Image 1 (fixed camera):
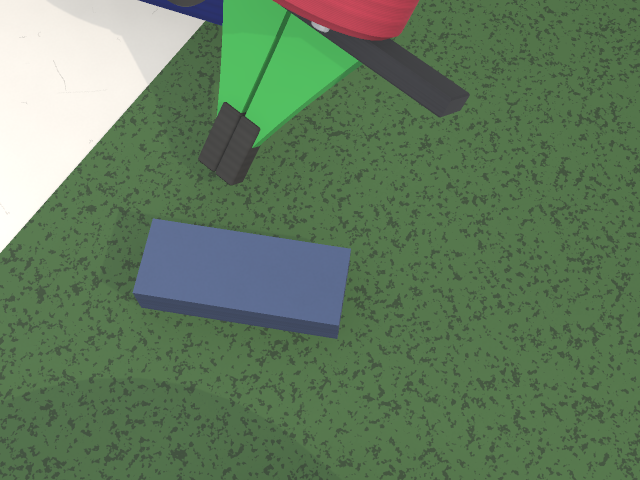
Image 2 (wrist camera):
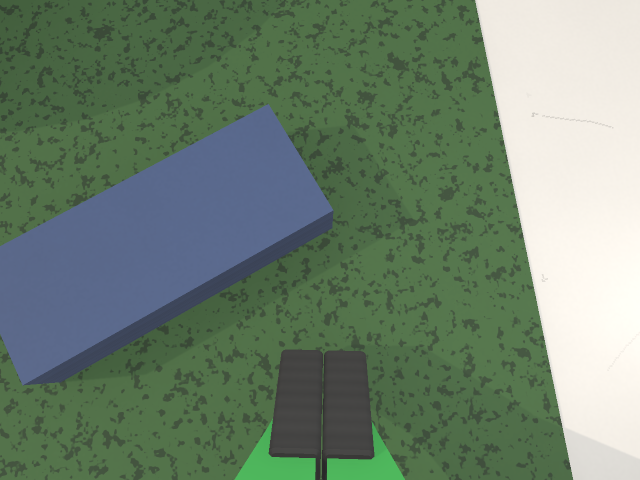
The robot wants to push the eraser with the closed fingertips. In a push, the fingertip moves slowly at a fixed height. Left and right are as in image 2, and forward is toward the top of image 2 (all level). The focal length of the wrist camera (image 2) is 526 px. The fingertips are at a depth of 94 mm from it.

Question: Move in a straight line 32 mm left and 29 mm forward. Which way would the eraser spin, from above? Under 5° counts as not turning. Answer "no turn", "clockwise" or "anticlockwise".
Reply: anticlockwise

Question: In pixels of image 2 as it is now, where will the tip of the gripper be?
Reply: (158, 209)
